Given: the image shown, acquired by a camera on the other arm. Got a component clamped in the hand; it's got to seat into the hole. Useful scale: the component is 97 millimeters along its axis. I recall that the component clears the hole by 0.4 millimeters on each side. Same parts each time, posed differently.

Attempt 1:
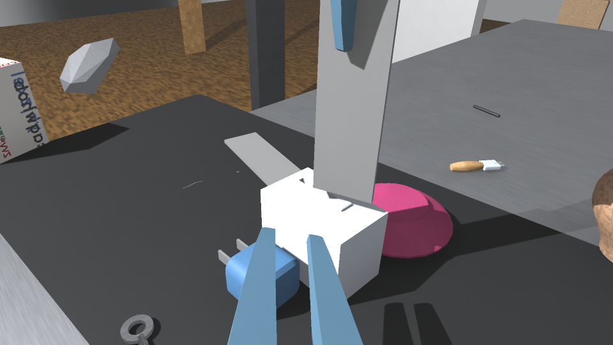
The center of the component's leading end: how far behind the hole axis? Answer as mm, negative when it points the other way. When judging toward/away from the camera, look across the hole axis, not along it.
-10
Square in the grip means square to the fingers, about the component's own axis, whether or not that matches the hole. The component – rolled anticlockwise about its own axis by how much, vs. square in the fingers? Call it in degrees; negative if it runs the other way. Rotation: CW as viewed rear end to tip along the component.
21.4
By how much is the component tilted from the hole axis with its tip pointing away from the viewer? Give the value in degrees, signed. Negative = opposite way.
0.0
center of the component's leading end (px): (342, 194)
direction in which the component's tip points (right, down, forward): [-0.01, 0.86, 0.52]

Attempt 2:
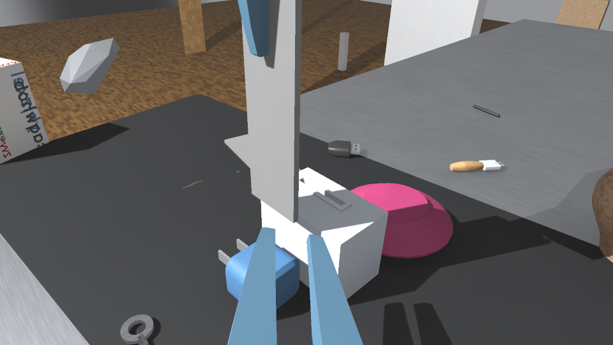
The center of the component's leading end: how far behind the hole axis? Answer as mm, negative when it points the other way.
-23
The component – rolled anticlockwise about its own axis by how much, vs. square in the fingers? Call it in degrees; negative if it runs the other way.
0.0
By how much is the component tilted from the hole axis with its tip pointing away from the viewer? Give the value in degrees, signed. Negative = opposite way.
0.0
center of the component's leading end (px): (273, 206)
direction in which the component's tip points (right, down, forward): [-0.01, 0.86, 0.52]

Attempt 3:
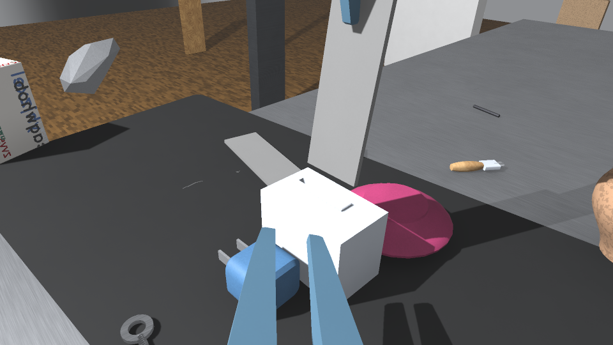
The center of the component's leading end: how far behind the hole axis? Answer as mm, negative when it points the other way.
-5
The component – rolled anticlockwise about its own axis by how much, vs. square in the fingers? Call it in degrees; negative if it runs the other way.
0.0
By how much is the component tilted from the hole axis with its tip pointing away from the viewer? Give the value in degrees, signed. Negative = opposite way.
-6.5
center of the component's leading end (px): (331, 173)
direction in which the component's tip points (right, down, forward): [-0.13, 0.90, 0.42]

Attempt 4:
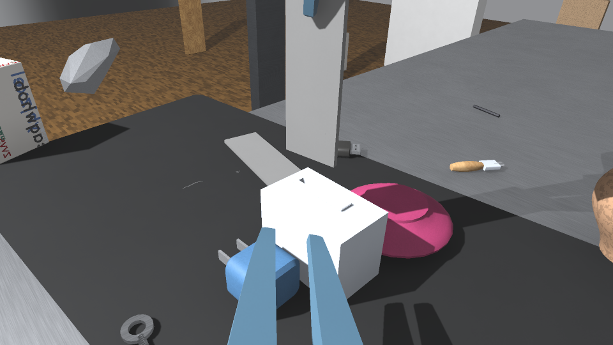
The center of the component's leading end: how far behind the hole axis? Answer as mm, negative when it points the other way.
8
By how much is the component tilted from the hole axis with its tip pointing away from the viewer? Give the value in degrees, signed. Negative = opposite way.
0.0
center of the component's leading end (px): (310, 157)
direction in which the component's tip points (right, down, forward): [-0.01, 0.86, 0.52]

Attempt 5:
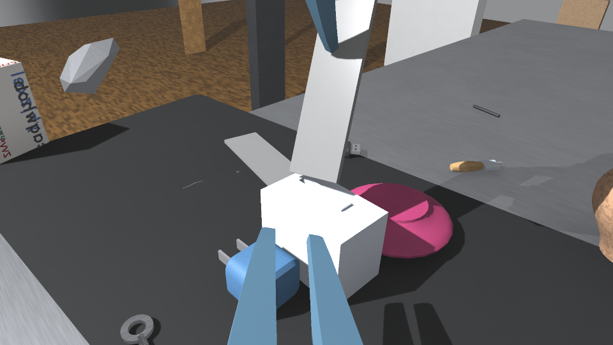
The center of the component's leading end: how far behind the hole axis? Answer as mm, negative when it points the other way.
5
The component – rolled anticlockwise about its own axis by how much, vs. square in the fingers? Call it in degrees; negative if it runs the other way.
25.6
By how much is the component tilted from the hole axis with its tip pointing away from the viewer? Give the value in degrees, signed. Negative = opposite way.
-29.0
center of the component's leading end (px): (313, 177)
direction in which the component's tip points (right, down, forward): [-0.20, 0.98, 0.05]

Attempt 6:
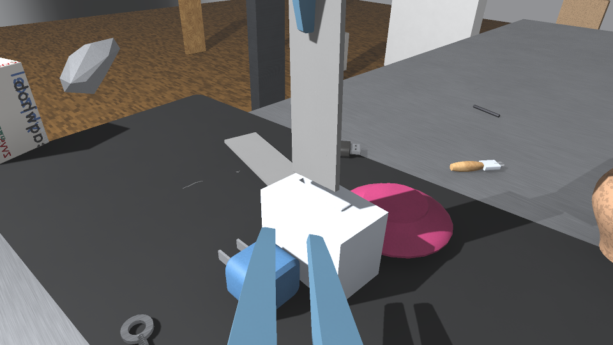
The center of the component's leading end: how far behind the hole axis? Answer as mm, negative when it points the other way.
-6
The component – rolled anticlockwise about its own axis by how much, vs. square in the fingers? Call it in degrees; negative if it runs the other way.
7.8
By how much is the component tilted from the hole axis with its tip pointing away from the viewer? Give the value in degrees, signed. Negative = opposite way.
-5.0
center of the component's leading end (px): (314, 180)
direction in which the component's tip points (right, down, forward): [0.01, 0.90, 0.44]

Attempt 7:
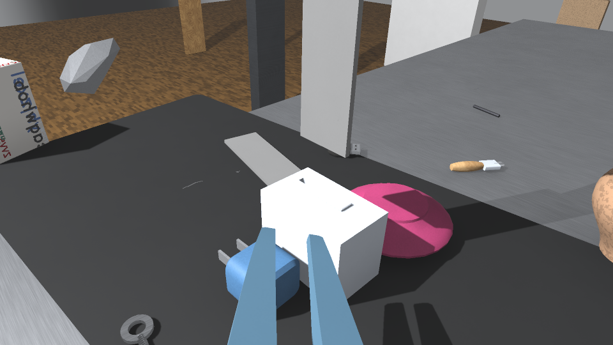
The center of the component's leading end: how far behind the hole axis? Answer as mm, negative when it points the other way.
0
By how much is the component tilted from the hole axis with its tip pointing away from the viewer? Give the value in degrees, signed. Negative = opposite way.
0.0
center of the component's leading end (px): (323, 145)
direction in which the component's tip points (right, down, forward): [-0.01, 0.86, 0.52]

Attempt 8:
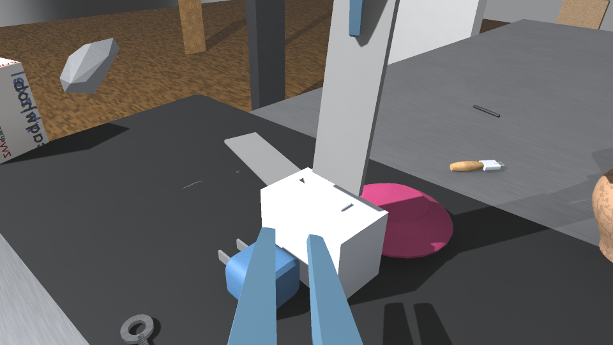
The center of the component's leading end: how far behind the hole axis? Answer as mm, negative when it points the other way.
-6
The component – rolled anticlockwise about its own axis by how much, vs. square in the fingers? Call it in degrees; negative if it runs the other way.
-29.0
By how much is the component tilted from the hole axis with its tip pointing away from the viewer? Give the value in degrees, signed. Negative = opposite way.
-5.3
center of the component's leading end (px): (336, 183)
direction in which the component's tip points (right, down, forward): [-0.10, 0.89, 0.44]
